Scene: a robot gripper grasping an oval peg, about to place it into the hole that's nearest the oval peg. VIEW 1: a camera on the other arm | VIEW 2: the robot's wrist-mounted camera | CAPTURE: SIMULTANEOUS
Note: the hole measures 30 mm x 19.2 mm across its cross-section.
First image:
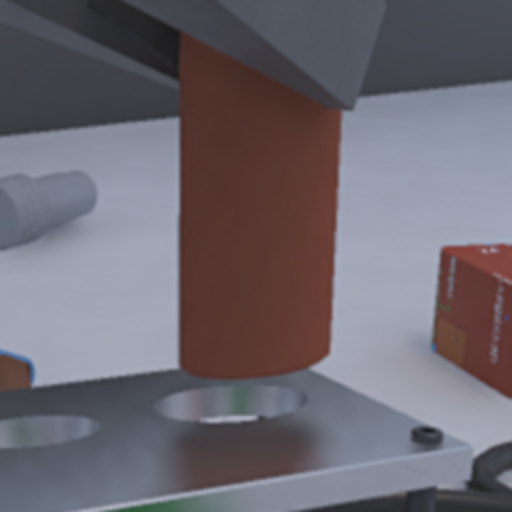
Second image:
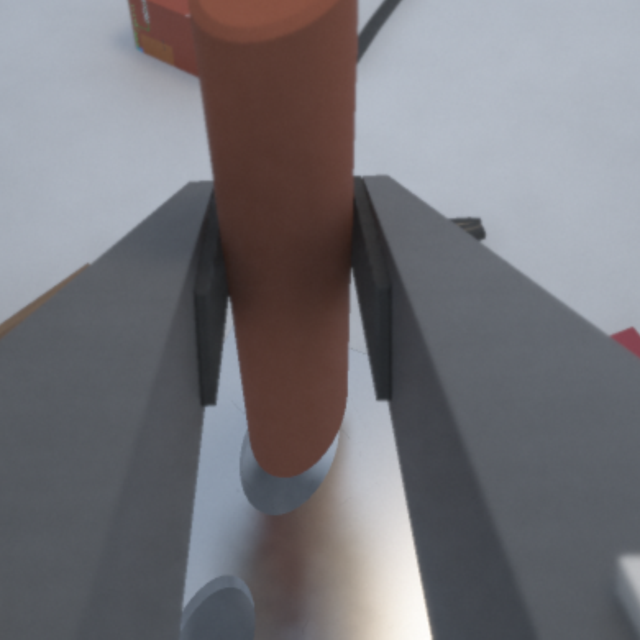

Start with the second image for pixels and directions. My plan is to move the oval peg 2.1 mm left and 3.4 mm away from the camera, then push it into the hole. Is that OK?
Not yet. That move goes the wrong way. Move the oval peg 2.1 mm left and 3.4 mm toward the camera. Then guide it straight in.

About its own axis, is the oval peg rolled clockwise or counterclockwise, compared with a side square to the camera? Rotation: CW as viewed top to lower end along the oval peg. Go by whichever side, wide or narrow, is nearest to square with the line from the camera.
Clockwise

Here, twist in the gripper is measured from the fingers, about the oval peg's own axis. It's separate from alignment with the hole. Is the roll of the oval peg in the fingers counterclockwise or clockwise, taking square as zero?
Clockwise
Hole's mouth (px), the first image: (232, 402)
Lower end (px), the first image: (255, 362)
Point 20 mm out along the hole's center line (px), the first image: (237, 292)
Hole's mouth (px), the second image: (290, 441)
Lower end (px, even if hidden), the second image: (299, 407)
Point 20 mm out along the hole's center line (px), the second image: (288, 390)
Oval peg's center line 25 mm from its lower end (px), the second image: (295, 343)
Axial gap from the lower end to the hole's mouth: 7.1 mm
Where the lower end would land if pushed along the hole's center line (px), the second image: (299, 424)
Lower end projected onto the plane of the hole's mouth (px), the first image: (252, 401)
